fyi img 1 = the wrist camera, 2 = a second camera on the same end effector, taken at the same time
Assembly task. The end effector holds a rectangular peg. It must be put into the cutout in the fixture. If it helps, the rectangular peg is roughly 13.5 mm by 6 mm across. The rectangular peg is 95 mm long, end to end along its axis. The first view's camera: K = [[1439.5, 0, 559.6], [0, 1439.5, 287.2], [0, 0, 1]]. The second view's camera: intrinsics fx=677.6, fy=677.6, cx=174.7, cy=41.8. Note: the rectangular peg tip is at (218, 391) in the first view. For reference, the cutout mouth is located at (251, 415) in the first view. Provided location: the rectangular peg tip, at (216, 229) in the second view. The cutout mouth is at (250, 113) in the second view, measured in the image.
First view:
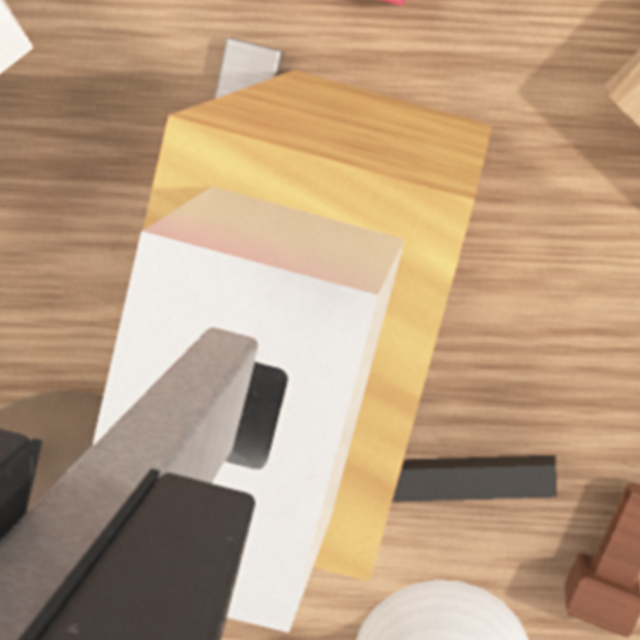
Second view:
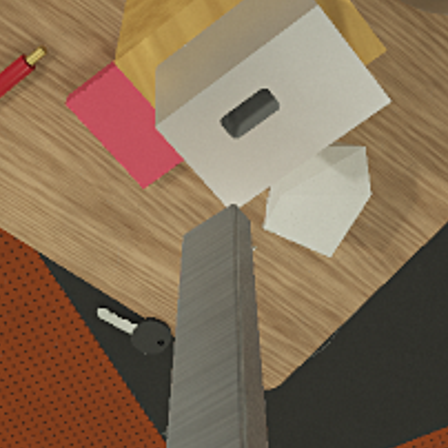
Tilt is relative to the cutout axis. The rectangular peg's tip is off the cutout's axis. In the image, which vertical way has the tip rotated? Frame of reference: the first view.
Down
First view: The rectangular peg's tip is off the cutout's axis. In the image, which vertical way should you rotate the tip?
Up
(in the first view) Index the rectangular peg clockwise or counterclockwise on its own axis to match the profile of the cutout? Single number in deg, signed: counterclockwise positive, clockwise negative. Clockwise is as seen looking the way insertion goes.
0
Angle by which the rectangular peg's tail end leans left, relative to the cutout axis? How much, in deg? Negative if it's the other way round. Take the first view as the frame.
-3
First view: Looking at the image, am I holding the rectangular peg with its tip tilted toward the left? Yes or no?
Yes
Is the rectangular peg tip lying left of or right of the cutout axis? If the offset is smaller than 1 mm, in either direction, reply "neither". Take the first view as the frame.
right
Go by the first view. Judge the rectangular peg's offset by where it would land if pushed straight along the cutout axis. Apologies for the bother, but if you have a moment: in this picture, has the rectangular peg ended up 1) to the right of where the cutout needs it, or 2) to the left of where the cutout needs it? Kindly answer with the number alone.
1
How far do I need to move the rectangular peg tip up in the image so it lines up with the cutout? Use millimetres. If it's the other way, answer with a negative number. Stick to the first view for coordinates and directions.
-13.8
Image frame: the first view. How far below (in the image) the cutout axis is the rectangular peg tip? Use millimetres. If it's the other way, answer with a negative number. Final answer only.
-13.8
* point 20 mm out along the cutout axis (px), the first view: (220, 463)
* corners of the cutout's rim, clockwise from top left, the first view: (237, 356), (291, 370), (265, 472), (212, 458)
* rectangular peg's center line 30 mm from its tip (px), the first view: (163, 464)
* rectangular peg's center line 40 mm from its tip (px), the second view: (216, 391)
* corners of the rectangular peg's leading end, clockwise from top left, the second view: (180, 236), (234, 202), (252, 222), (198, 256)
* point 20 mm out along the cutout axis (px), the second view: (261, 150)
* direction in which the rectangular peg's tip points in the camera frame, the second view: [0.06, -0.33, 0.94]
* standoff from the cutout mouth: 36.7 mm
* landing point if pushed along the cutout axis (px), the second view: (204, 147)
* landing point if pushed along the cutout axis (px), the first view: (275, 315)
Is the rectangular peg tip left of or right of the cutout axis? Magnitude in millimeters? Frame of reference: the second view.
left, 12.8 mm
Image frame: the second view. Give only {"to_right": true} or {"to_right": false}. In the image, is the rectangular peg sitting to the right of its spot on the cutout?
{"to_right": false}
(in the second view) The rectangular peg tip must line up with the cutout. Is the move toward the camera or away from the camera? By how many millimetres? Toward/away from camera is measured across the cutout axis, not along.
toward, 6.4 mm
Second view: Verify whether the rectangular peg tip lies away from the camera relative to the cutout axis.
yes
